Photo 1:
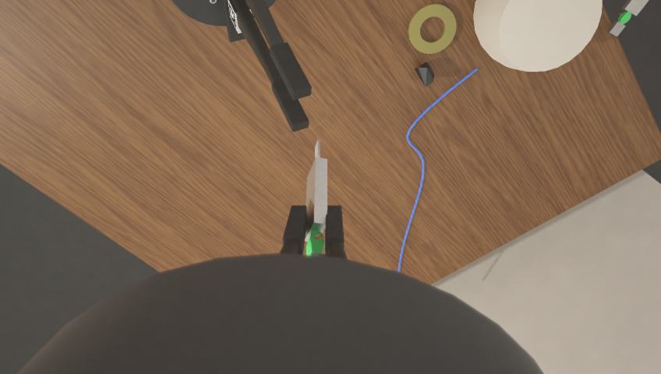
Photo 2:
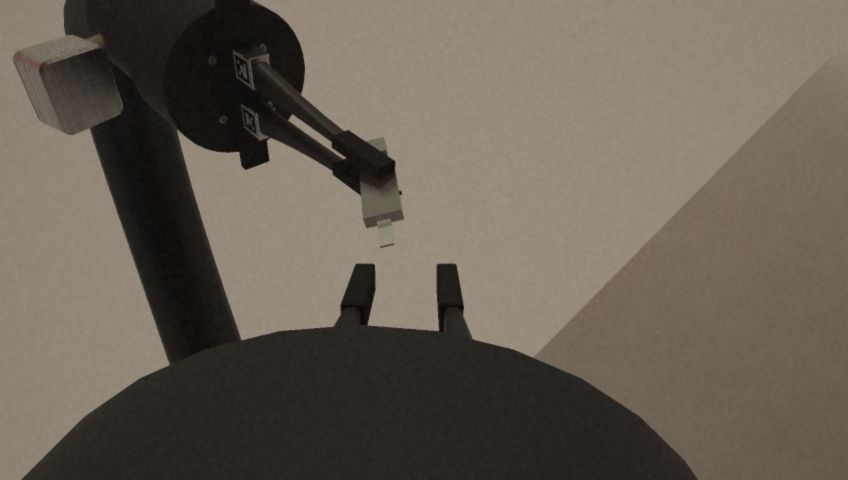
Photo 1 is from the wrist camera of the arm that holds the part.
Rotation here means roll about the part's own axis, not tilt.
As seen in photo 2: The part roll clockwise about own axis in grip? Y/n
no

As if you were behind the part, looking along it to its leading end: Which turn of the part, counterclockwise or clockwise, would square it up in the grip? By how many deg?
counterclockwise, 16°

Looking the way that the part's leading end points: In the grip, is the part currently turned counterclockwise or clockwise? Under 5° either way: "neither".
clockwise

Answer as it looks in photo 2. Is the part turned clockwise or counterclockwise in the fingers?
counterclockwise
